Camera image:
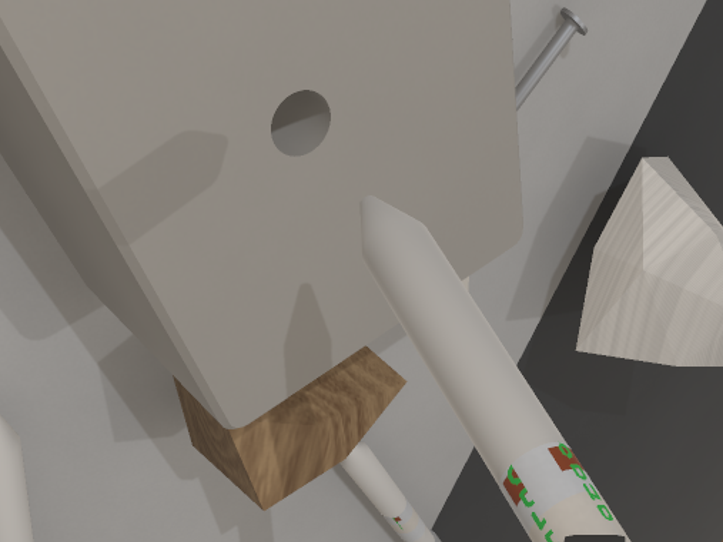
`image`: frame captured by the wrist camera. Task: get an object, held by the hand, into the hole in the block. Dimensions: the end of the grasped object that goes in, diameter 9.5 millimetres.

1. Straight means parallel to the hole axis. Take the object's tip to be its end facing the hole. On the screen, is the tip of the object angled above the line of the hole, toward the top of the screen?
Yes
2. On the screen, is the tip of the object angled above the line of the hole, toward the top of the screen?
Yes
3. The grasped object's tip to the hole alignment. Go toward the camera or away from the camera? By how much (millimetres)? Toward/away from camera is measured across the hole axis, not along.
5.9 mm away
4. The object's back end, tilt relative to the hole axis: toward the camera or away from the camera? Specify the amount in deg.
4 degrees toward
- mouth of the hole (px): (301, 124)
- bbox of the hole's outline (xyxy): [270, 90, 330, 156]
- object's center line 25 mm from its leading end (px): (453, 337)
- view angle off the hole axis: 44 degrees
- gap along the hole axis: 23.2 mm
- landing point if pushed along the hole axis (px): (265, 115)
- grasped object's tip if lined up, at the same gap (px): (401, 207)
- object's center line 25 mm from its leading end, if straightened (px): (492, 307)
